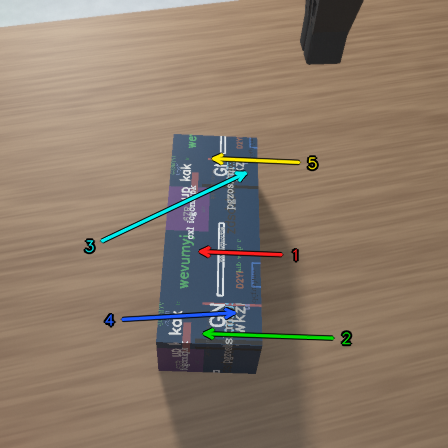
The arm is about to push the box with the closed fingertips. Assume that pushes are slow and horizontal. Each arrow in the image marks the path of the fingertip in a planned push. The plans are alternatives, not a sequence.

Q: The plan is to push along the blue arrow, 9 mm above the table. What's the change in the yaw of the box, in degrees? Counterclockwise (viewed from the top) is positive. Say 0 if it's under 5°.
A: 32

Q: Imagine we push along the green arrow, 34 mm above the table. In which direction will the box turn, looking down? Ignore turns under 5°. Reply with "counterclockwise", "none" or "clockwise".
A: clockwise

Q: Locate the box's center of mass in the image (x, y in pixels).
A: (211, 245)

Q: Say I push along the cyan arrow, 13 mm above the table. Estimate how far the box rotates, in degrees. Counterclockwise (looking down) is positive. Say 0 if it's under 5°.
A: -34
